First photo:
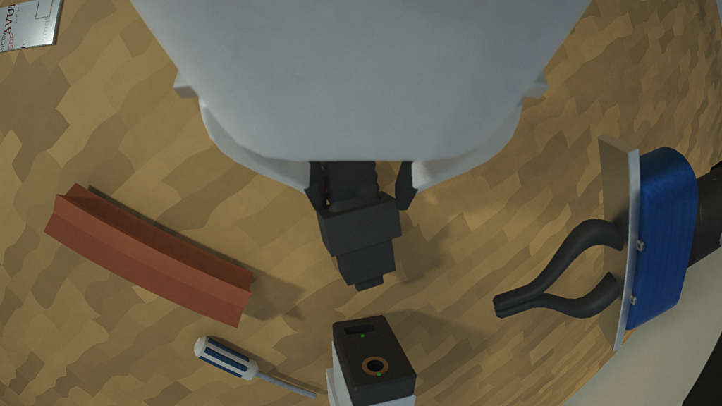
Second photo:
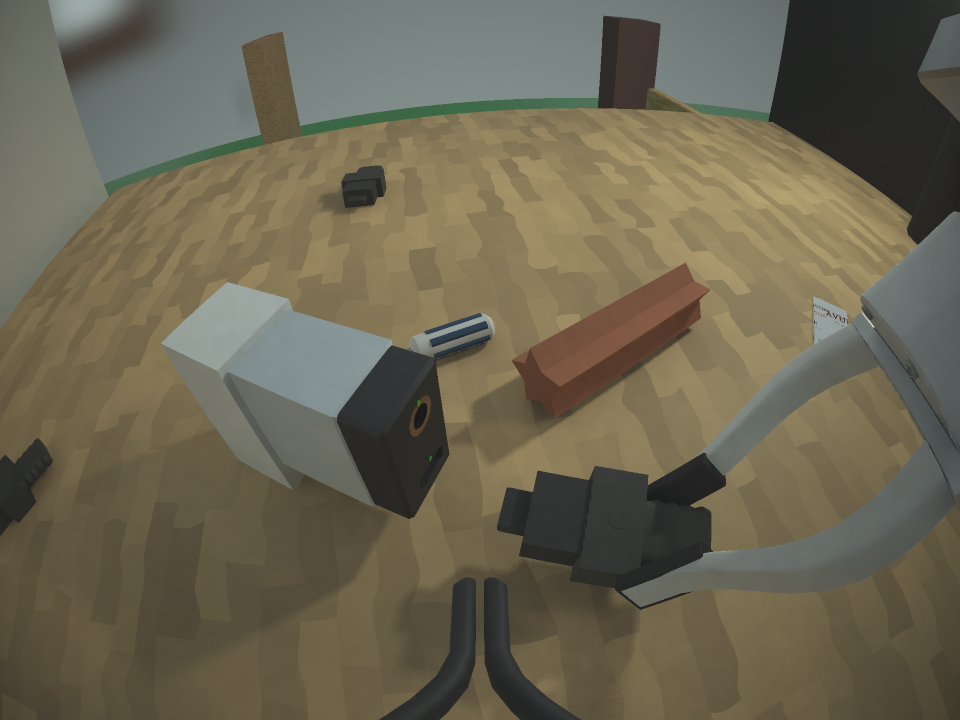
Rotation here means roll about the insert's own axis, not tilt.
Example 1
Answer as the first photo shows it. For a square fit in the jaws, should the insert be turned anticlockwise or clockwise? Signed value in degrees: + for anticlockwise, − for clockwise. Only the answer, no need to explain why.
-19
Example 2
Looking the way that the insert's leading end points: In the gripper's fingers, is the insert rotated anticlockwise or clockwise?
anticlockwise
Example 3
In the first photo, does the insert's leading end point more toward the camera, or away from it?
away
